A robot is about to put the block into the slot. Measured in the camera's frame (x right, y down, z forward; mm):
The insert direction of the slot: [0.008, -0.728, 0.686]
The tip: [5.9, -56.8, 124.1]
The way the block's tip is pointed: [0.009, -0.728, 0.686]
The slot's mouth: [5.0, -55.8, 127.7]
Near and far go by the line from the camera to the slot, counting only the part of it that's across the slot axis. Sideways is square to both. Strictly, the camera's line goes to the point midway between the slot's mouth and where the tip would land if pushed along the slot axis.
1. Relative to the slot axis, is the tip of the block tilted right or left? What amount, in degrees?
0 degrees

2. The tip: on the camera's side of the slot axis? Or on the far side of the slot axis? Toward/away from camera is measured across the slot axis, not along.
camera's side

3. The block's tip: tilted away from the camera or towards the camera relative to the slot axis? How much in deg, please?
0 degrees

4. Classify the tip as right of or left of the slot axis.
right
